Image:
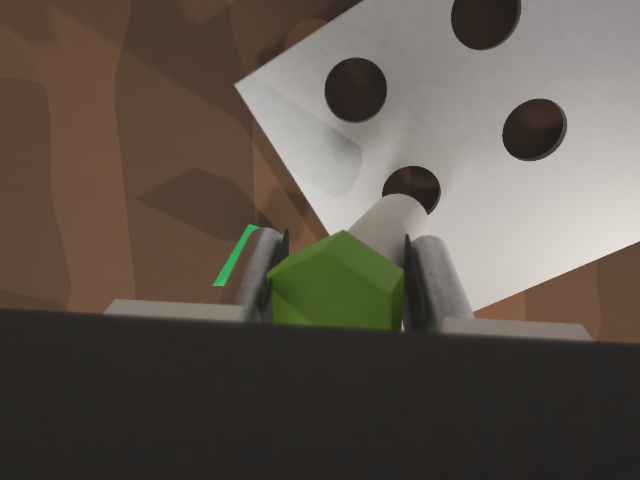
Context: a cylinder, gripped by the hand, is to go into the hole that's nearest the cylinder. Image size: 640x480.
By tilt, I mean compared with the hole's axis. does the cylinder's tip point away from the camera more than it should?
yes
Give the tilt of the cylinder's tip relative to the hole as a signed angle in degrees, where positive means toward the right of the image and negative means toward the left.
+15°
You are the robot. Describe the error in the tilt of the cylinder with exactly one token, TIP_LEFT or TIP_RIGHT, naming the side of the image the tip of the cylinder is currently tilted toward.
TIP_RIGHT
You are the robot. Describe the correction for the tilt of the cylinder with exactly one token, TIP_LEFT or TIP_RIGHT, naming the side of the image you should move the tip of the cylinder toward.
TIP_LEFT
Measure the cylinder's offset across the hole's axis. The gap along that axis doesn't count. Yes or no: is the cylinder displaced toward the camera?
No
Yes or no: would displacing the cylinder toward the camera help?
Yes
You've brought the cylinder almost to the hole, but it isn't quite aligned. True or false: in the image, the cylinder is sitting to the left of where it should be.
True
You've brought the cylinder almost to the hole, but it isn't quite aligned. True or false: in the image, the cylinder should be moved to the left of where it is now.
False
